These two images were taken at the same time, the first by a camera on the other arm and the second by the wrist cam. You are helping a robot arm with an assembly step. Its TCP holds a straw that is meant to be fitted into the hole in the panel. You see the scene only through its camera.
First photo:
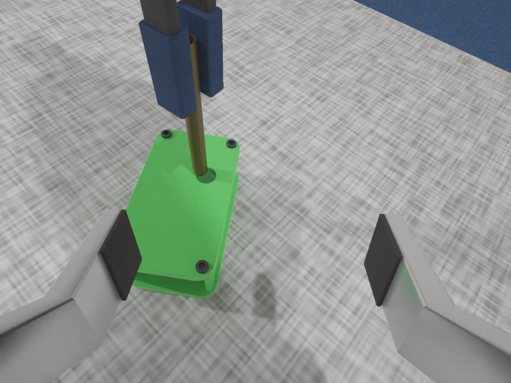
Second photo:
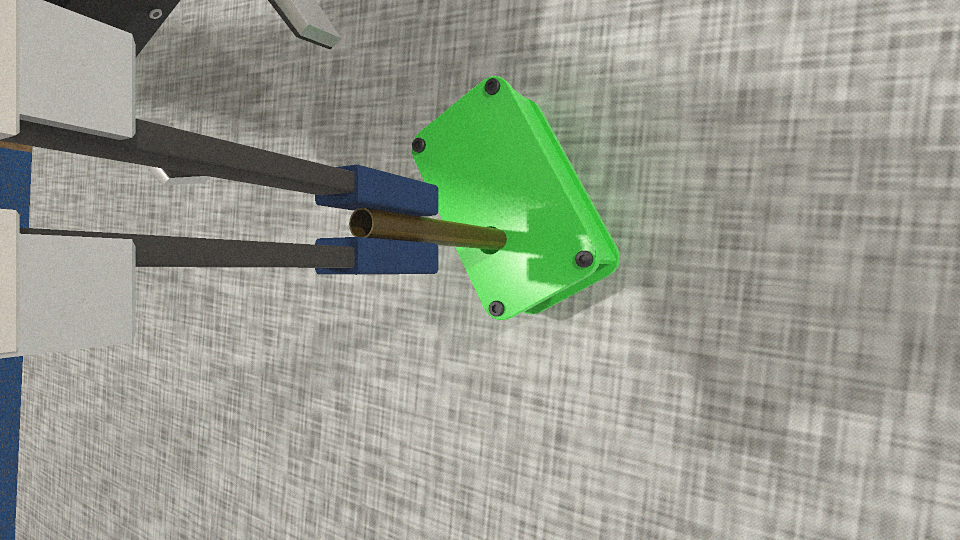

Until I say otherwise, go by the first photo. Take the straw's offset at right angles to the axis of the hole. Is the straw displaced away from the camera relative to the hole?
Yes
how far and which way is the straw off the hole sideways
3 mm left
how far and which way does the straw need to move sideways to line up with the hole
3 mm right
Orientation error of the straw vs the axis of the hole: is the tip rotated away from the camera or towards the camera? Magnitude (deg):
0°
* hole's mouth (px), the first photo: [206, 175]
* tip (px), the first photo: [200, 170]
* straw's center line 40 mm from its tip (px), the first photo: [193, 116]
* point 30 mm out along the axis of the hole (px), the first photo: [202, 138]
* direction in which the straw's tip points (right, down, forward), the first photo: [-0.07, 0.55, 0.83]
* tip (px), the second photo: [497, 239]
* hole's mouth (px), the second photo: [489, 240]
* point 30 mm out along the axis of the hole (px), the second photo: [449, 235]
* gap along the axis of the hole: 2 mm
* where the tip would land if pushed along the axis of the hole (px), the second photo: [499, 239]
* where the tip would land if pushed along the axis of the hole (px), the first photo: [200, 171]
